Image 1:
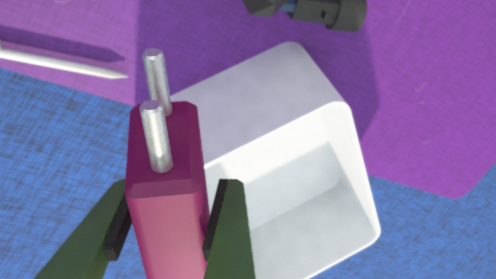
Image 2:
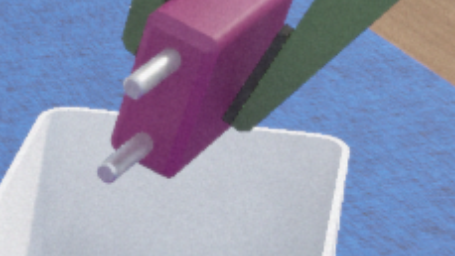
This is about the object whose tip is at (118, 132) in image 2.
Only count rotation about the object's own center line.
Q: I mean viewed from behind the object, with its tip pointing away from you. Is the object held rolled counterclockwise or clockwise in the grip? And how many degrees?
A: clockwise, 12°
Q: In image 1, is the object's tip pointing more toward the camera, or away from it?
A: toward
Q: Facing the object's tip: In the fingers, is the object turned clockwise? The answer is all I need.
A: no
